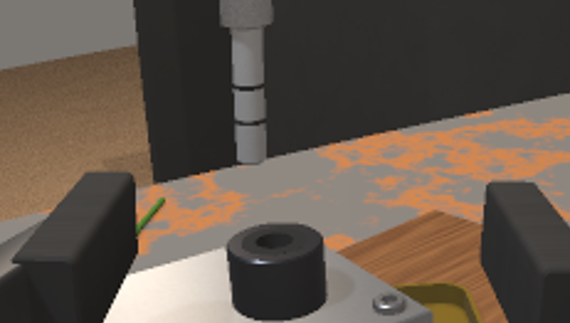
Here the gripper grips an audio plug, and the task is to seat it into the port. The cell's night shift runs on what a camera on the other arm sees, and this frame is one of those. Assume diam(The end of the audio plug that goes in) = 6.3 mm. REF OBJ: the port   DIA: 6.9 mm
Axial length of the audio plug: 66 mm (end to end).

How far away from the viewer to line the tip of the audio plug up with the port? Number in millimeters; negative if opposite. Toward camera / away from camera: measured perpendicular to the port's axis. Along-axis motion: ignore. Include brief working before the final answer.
Tip at (252, 162), port at (274, 240)
Gap along the axis ≈ 4.9 mm
Pushed straight in, it lands at (254, 183)
Its miss has a component of 58.1 px away from the viewer
Scale that way ≈ 1.86 px/mm
Offset = 58.1 / 1.86 = 31.2 mm
Answer: -31.2
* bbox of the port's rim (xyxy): [255, 233, 293, 248]
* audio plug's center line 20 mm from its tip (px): (248, 70)
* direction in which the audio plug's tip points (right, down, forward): [-0.01, 0.93, 0.38]
